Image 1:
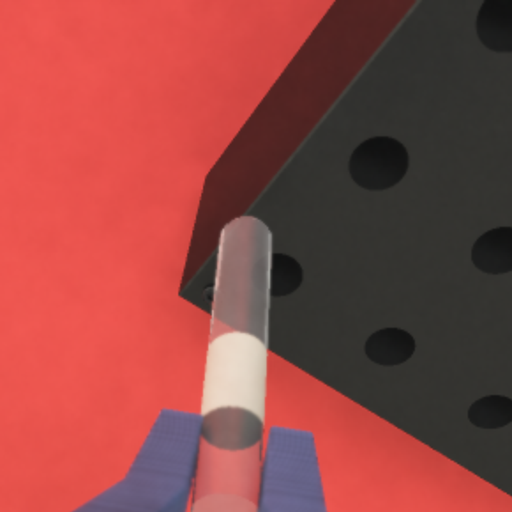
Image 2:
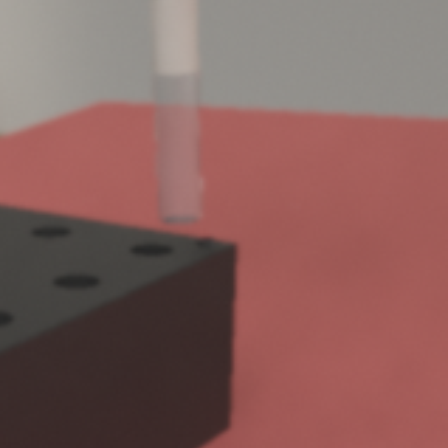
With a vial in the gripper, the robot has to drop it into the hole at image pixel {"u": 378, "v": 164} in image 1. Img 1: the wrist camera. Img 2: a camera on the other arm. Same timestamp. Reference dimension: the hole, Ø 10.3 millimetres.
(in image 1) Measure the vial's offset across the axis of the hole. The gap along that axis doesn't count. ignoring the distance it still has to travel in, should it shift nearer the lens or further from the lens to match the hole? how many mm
nearer the lens, 8.3 mm
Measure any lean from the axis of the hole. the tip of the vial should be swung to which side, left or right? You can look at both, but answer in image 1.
right
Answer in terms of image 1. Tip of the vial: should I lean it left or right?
Right.
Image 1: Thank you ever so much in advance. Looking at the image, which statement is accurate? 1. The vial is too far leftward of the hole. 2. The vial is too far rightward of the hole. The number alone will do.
1
